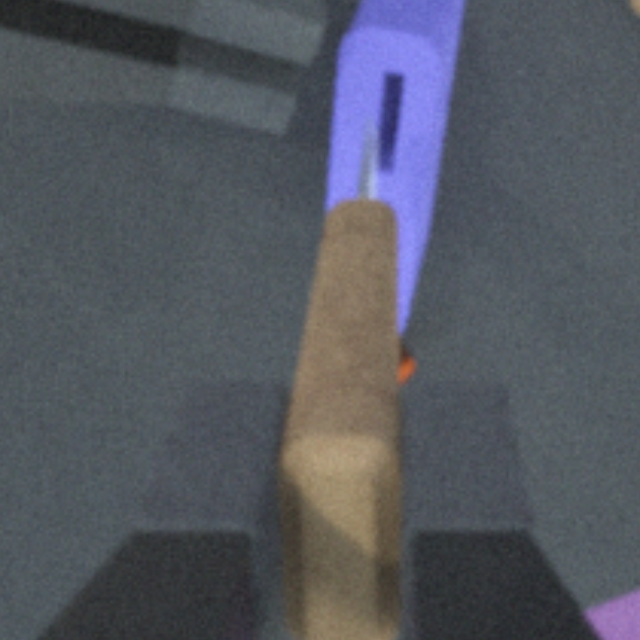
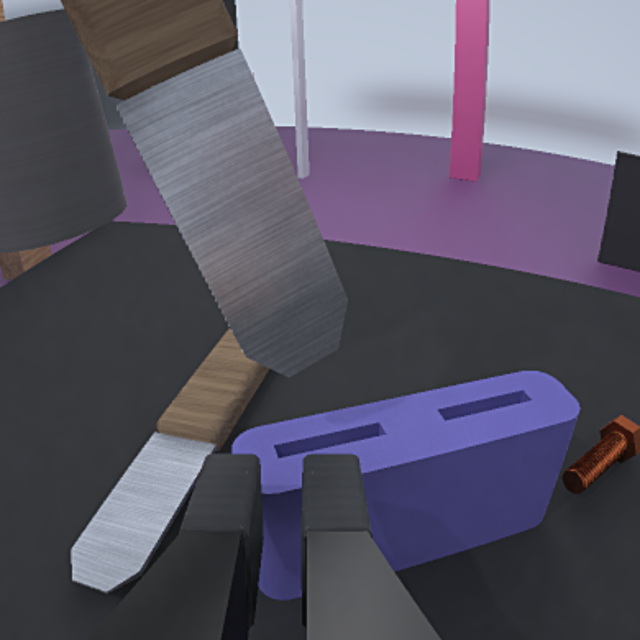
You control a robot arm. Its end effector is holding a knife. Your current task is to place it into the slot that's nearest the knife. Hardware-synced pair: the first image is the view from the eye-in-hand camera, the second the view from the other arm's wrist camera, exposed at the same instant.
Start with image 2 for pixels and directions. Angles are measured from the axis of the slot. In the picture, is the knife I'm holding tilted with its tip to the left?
No
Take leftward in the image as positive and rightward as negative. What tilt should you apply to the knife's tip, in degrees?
19.5°
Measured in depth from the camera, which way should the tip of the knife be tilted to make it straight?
Away from the camera
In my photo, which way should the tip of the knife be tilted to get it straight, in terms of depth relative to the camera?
Away from the camera
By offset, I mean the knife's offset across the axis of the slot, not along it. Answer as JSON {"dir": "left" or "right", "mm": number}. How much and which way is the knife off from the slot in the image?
{"dir": "left", "mm": 3.0}
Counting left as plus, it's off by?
3.0 mm
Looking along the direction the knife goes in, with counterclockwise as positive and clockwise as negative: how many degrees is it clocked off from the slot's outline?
7.6°
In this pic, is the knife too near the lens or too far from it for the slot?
Too near
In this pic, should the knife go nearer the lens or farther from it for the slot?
Farther
